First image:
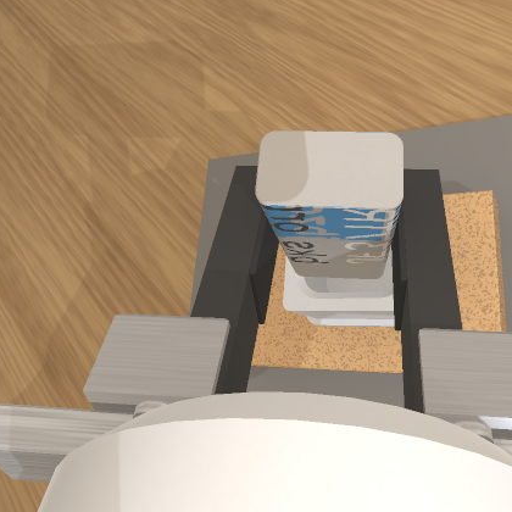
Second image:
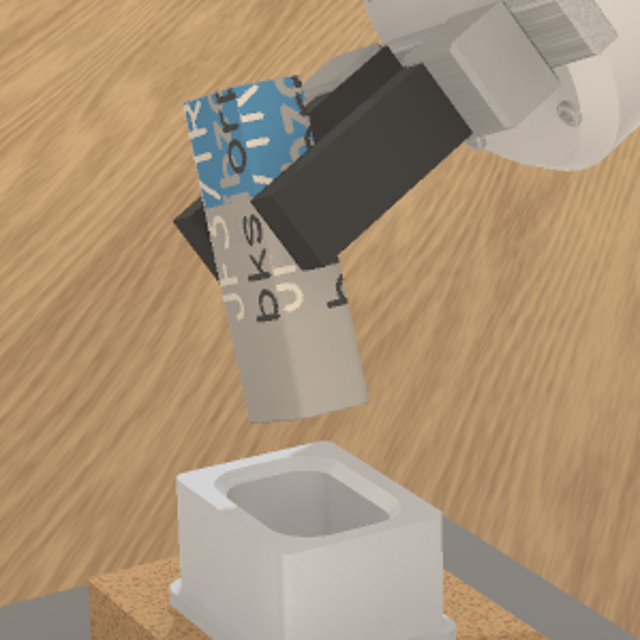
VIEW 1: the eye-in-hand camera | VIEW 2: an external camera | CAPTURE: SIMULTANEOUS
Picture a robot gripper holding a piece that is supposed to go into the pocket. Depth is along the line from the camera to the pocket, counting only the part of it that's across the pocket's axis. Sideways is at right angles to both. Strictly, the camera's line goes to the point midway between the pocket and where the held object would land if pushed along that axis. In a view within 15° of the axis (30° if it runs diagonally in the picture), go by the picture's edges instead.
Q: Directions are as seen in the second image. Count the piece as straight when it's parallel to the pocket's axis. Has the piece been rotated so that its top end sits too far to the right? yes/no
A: no

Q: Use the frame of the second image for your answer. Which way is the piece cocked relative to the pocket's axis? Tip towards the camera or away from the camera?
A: Towards

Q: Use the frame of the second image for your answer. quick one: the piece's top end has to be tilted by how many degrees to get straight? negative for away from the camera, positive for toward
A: +18°

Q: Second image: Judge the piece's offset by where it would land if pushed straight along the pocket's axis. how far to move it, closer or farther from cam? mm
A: closer, 3 mm

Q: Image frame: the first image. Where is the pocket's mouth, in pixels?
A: (349, 256)

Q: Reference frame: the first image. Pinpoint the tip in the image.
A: (339, 252)

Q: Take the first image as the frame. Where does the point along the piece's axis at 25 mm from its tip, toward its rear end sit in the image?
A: (336, 224)

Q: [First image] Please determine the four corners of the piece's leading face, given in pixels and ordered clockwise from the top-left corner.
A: (296, 226), (384, 229), (384, 280), (292, 276)

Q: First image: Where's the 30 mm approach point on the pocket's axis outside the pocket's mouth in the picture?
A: (304, 228)

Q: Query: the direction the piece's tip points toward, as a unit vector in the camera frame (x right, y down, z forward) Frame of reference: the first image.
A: [0.08, 0.35, 0.93]

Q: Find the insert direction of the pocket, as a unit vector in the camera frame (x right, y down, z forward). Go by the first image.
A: [0.42, 0.32, 0.85]

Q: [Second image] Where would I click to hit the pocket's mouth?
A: (306, 494)

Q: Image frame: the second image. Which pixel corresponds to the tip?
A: (308, 413)

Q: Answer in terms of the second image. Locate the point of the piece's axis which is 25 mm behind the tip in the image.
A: (278, 269)

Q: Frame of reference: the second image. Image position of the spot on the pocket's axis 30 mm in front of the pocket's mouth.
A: (301, 328)

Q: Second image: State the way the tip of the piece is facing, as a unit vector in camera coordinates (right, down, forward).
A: [0.21, 0.98, -0.02]

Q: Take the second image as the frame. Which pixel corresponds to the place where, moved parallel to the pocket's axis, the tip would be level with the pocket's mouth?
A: (311, 487)

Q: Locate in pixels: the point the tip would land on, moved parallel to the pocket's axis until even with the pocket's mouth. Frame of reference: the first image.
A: (356, 263)

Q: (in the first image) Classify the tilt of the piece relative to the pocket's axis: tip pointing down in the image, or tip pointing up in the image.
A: Down

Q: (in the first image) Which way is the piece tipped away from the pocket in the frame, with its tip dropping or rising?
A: dropping
